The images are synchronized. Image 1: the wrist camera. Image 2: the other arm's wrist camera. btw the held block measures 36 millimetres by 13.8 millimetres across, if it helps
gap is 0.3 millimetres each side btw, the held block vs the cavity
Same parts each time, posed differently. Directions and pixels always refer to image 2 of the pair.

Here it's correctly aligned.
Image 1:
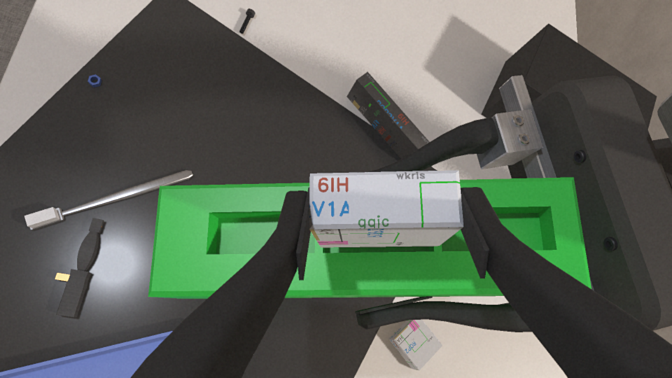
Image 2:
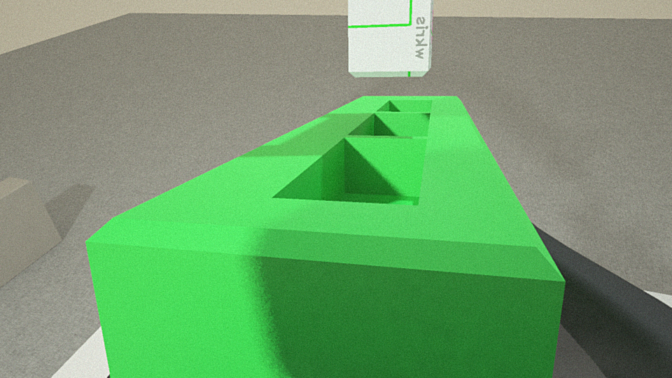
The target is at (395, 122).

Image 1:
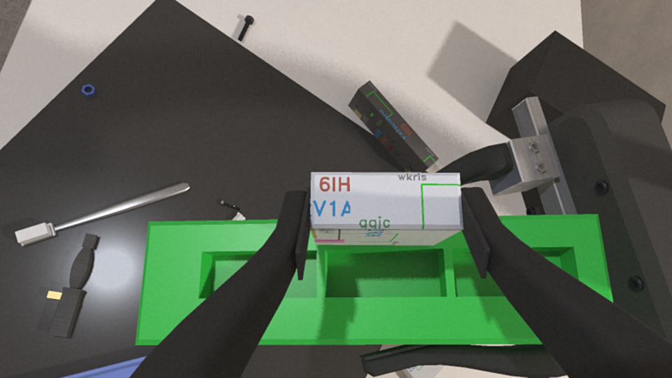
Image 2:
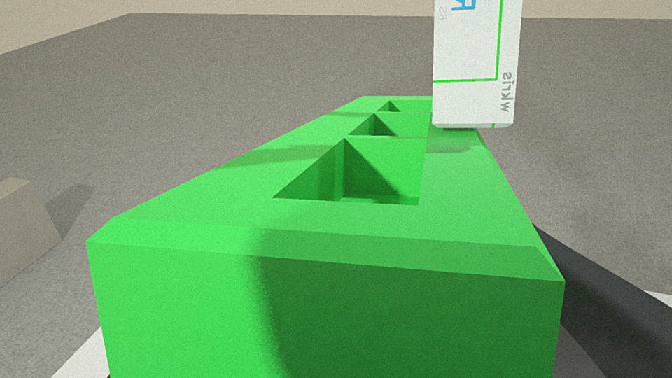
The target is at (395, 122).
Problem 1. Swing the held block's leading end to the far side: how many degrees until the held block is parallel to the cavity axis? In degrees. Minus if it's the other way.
-3

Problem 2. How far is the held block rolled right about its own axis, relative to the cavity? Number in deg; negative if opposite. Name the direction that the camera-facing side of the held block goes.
-1

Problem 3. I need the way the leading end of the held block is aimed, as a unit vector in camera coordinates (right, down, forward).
[0.05, 0.95, 0.31]

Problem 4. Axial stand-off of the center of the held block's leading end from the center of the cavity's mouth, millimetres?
2.0 mm

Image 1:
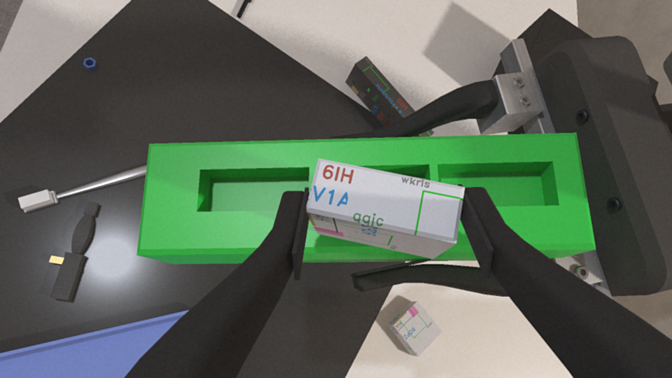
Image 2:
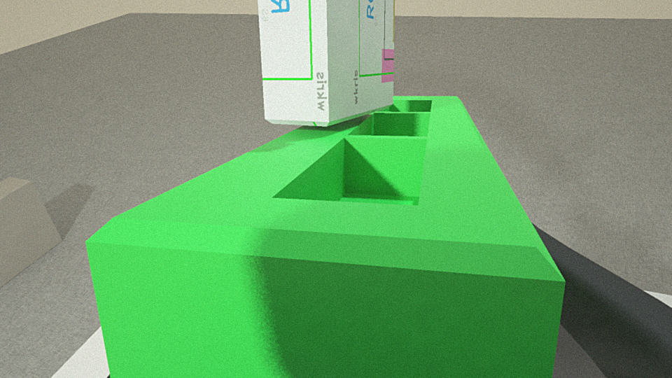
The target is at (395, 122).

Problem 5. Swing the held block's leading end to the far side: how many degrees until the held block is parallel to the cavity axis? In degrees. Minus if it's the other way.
0

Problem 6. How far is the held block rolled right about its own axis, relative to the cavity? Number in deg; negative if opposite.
-13

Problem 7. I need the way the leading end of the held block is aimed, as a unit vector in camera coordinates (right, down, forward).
[0.02, 0.96, 0.27]

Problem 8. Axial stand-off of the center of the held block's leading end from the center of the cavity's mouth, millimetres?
1.7 mm
